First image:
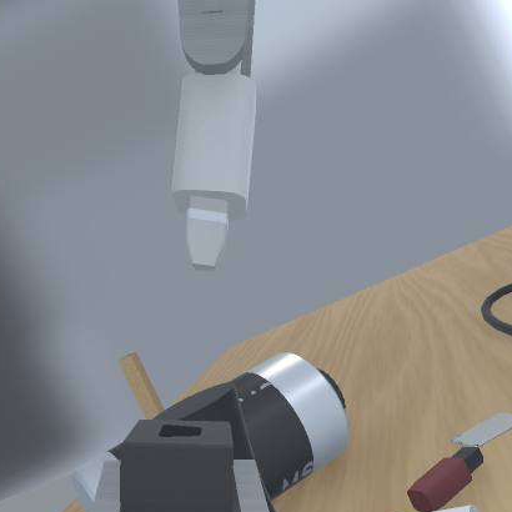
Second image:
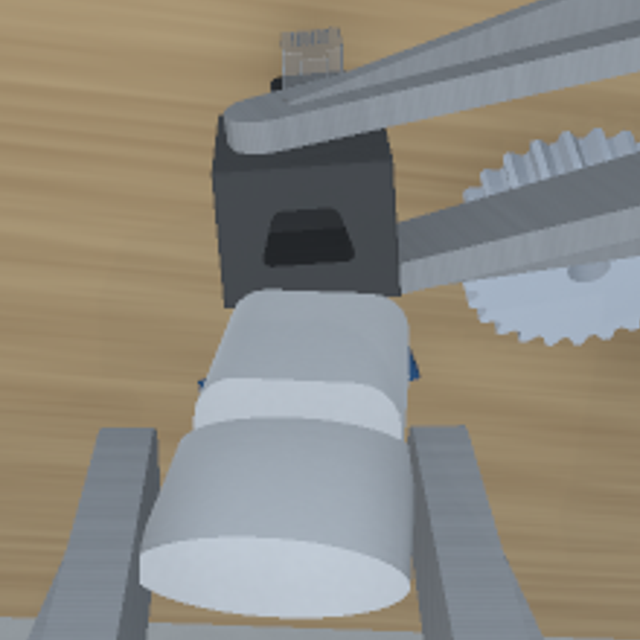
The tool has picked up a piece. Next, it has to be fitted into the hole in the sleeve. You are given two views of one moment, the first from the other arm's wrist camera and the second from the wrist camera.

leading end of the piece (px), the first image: (204, 267)
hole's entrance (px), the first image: (180, 430)
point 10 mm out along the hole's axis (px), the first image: (181, 374)
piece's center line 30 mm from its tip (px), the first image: (220, 101)
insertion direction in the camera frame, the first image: [-0.01, 1.00, 0.01]
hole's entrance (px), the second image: (307, 237)
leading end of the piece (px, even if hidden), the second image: (328, 310)
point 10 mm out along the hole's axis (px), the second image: (309, 270)
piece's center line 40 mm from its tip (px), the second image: (283, 509)
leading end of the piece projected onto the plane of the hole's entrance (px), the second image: (320, 207)
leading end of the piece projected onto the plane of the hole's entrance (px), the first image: (202, 433)

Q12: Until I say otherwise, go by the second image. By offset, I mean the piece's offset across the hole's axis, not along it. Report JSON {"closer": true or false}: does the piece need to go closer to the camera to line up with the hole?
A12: {"closer": false}

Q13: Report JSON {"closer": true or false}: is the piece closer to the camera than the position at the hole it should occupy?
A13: {"closer": true}

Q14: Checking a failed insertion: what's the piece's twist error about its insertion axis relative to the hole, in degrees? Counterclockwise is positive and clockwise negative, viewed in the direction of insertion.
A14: -4°

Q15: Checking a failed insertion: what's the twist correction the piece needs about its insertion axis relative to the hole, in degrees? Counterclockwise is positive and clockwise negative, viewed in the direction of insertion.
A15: 4°

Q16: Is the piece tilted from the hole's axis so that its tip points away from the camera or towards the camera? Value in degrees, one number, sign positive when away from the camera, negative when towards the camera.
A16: 4

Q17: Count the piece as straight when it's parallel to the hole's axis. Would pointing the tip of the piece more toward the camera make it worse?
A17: No

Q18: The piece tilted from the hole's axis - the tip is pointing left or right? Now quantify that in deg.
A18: right, 7°

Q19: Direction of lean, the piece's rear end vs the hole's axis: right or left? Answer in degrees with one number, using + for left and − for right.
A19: 7

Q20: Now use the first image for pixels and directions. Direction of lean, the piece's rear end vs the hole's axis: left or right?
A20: right
